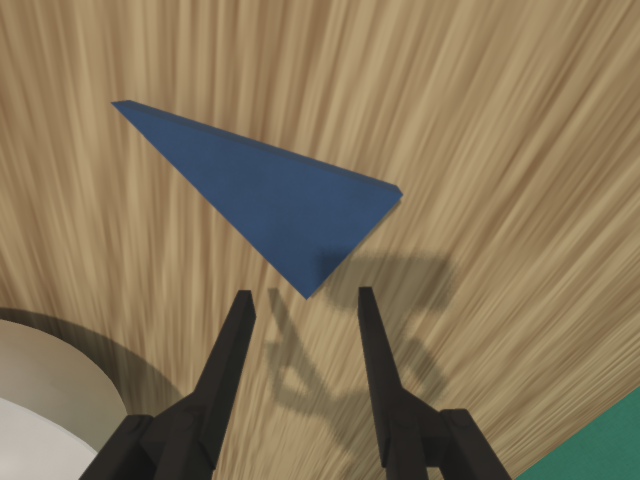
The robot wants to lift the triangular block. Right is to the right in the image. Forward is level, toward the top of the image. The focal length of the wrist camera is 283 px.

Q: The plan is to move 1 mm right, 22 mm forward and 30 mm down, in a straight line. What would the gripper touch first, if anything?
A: The triangular block
